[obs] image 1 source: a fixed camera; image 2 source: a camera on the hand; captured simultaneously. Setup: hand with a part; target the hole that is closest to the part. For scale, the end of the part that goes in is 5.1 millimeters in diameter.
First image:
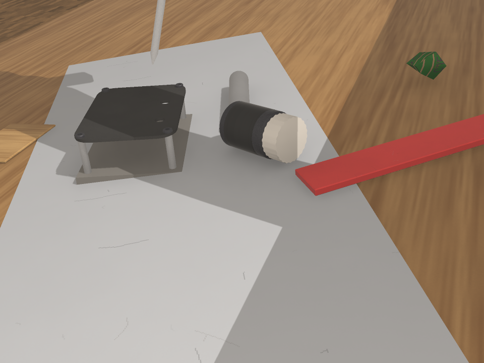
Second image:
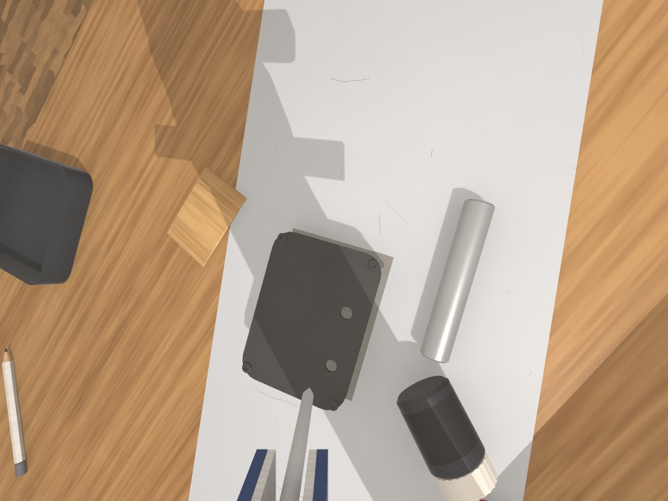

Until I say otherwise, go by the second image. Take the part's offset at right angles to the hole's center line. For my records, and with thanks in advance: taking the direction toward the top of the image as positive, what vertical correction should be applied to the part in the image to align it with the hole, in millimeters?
-1.8 mm
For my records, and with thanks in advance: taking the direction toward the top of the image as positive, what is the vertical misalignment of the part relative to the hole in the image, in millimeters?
+1.8 mm
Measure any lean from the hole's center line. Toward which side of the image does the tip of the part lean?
Left
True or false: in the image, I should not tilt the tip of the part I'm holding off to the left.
True
